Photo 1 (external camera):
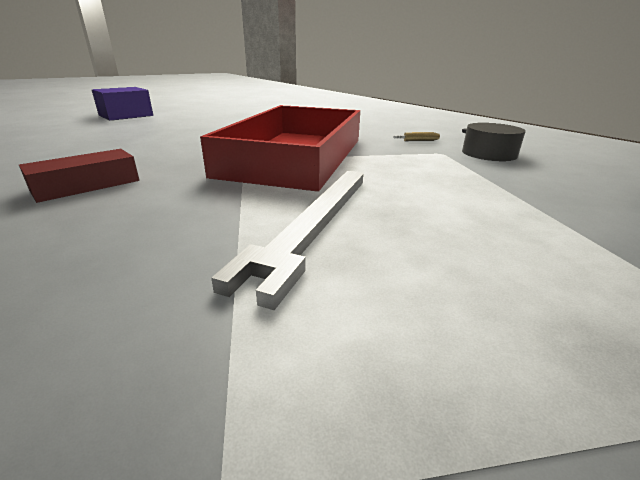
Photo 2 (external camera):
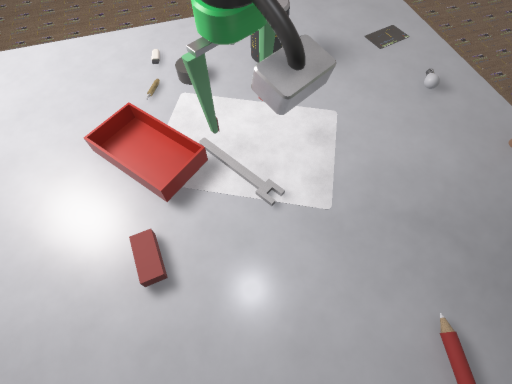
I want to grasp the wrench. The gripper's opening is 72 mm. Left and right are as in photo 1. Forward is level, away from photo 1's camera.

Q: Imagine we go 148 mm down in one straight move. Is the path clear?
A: No.
